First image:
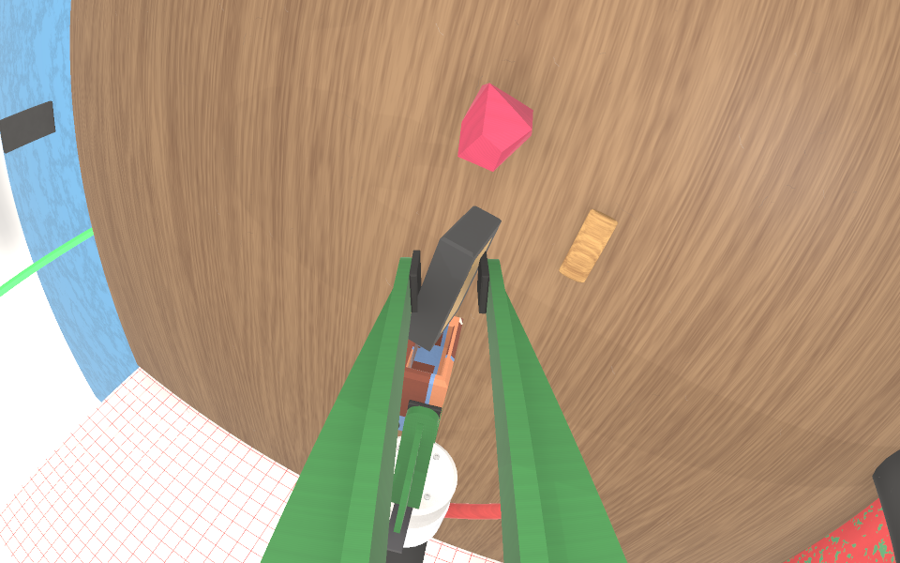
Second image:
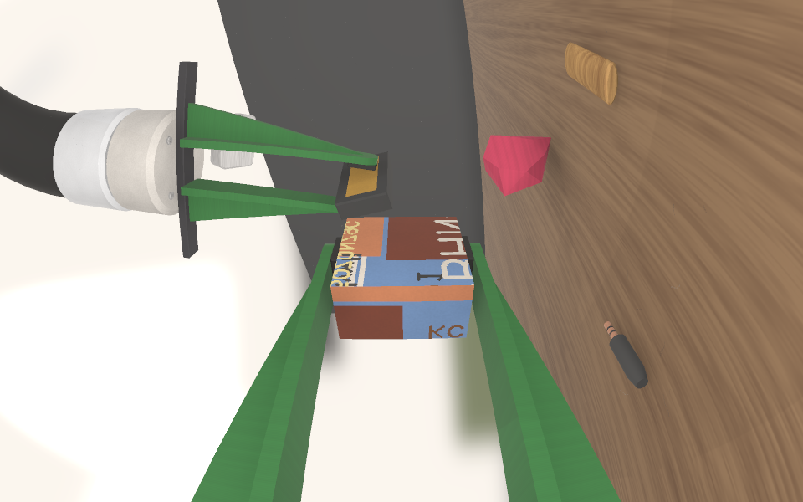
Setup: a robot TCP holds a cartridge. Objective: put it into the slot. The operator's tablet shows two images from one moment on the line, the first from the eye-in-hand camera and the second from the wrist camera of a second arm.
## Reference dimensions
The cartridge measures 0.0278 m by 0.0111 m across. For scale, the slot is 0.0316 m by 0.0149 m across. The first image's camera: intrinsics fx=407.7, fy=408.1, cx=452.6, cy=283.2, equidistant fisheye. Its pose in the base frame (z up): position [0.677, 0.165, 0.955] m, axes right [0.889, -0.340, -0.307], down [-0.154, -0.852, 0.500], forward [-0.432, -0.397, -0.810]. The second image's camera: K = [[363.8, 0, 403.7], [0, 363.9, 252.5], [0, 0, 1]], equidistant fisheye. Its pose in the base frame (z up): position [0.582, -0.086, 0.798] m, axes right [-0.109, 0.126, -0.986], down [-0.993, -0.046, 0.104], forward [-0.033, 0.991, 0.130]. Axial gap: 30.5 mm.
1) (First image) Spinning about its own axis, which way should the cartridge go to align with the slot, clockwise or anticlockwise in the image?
It should go anticlockwise.
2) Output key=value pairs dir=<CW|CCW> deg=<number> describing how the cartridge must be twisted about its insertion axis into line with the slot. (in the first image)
dir=CCW deg=14
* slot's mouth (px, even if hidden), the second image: [397, 238]
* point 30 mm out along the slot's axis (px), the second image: [397, 207]
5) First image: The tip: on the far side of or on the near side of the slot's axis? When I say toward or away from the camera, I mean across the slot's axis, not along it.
near side
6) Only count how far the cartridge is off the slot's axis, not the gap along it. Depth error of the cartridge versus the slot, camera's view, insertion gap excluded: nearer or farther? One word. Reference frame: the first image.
nearer
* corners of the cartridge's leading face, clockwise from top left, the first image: [435, 298], [455, 310], [427, 350], [405, 337]
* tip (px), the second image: [363, 207]
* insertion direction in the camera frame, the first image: [-0.17, 0.77, 0.61]
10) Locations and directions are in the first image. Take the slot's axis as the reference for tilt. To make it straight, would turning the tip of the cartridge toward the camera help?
Yes
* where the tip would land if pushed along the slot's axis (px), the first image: [422, 372]
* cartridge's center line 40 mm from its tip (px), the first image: [468, 240]
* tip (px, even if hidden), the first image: [432, 322]
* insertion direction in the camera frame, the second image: [0.01, 0.56, -0.83]
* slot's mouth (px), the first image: [431, 345]
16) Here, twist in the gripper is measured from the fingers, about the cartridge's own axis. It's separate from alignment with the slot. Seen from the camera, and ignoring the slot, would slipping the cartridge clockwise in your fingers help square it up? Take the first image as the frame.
No
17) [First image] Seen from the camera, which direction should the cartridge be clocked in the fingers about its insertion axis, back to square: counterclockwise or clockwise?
counterclockwise
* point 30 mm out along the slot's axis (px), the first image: [441, 295]
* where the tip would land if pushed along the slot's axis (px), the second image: [357, 239]
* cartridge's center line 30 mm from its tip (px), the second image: [366, 176]
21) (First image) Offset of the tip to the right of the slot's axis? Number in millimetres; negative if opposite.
-1.6
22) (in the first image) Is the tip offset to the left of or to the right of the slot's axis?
left
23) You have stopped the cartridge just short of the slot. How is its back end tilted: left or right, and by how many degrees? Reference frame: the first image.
Right, 9°
